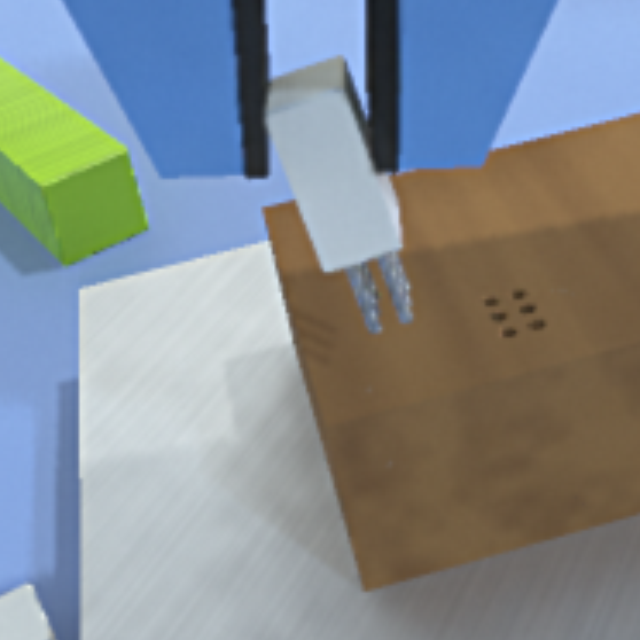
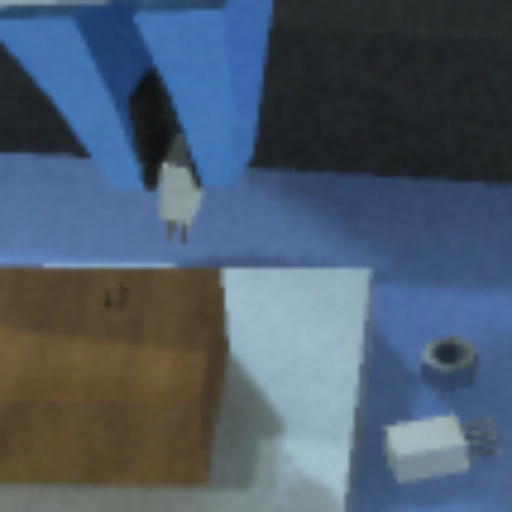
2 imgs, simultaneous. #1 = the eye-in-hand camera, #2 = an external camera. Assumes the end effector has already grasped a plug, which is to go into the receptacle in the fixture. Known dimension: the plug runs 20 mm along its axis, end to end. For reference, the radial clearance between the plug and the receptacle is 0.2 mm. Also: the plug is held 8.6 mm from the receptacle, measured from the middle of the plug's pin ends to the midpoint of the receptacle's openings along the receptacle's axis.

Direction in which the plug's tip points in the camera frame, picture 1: [0.33, 0.89, 0.30]
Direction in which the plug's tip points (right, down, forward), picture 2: [-0.03, 0.83, 0.55]
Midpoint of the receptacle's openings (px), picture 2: [116, 296]
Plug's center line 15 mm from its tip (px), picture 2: [183, 171]
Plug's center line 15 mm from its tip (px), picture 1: [326, 140]
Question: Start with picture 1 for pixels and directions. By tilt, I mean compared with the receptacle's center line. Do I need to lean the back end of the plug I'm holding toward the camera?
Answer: Yes.
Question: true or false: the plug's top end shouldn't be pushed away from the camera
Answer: true
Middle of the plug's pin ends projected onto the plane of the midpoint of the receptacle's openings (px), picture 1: [407, 397]
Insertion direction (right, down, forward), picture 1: [0.18, 0.89, 0.41]
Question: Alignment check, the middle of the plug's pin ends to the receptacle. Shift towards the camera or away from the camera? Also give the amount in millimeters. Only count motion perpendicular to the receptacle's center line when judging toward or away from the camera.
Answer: Away, 10 mm
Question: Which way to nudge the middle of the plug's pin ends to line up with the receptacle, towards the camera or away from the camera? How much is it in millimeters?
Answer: Away, 10 mm
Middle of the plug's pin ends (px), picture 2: [180, 232]
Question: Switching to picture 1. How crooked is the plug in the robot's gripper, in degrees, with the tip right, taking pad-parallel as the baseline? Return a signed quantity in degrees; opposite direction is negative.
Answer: 18
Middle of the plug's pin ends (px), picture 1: [390, 310]
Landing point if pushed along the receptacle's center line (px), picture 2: [183, 270]
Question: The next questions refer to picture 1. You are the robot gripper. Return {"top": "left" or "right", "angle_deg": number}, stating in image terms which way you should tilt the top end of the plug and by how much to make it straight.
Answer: {"top": "right", "angle_deg": 9}
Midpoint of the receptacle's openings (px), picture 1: [513, 311]
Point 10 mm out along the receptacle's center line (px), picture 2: [111, 251]
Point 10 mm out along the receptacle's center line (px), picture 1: [498, 213]
